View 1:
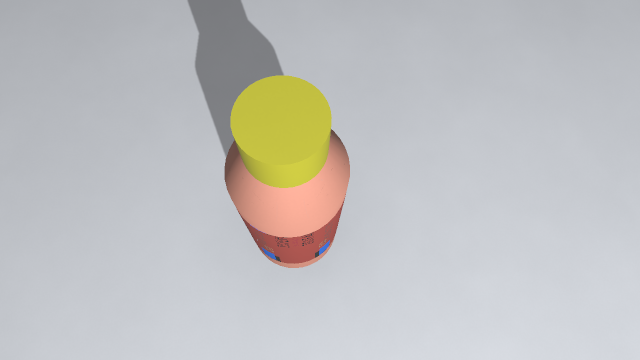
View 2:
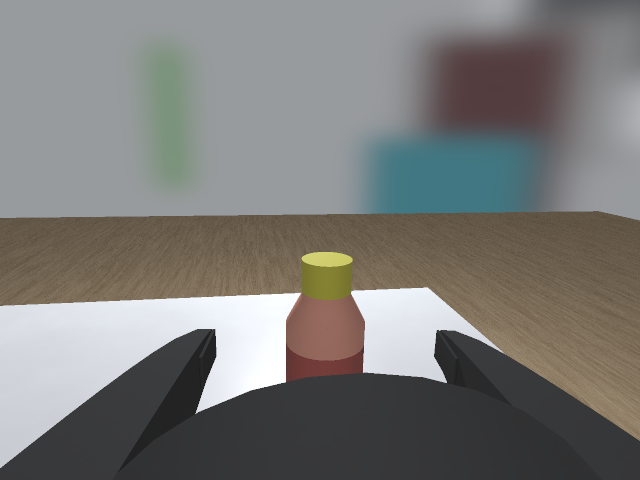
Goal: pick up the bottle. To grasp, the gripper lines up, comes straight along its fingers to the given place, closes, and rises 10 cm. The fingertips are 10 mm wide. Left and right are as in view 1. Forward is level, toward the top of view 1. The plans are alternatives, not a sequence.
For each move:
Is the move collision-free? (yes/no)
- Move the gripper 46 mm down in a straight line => yes
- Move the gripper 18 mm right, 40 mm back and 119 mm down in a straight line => no
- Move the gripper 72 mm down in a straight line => yes
